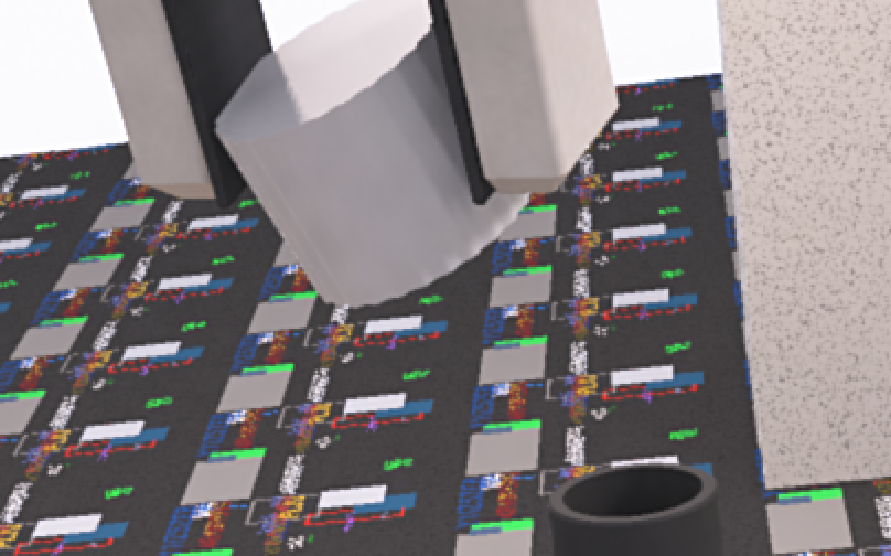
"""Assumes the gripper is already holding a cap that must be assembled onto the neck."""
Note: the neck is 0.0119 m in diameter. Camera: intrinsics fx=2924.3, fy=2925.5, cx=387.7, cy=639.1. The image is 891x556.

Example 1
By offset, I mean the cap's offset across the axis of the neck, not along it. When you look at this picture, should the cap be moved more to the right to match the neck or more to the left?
right

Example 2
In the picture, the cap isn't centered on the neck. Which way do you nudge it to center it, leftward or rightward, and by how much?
Rightward, 12.1 mm

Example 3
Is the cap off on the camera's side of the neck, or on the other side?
the other side

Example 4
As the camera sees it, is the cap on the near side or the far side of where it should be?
the far side

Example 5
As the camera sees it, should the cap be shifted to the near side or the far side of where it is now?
the near side

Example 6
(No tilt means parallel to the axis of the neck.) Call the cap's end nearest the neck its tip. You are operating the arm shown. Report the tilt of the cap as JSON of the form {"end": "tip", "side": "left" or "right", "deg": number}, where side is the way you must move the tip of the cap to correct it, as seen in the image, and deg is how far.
{"end": "tip", "side": "left", "deg": 22}

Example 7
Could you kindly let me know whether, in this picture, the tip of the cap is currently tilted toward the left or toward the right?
The tip is tilted toward the right.

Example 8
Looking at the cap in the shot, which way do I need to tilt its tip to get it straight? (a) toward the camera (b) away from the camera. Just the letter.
a

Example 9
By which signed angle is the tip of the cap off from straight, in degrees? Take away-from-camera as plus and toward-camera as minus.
+10°
